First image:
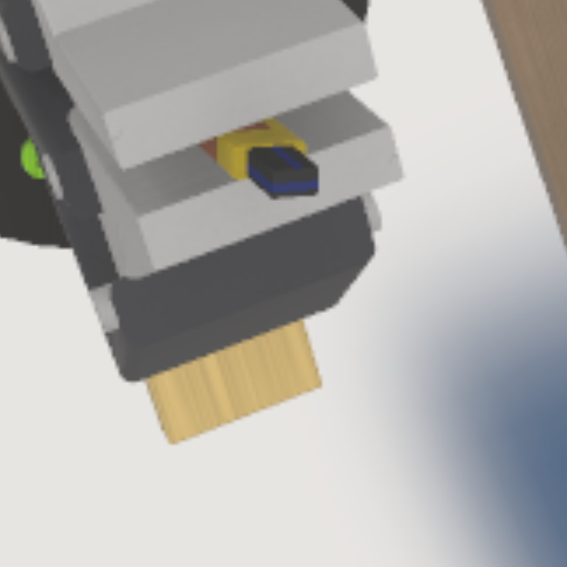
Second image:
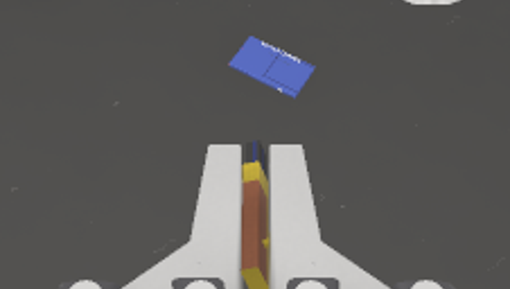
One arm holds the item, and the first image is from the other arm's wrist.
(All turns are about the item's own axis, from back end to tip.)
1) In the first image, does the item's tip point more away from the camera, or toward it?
Toward

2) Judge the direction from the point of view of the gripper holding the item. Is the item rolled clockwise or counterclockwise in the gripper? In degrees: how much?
17° counterclockwise

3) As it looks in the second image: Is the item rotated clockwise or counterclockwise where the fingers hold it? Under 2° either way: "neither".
Counterclockwise

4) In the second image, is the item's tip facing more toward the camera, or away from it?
Away

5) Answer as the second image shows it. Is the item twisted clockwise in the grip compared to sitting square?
No
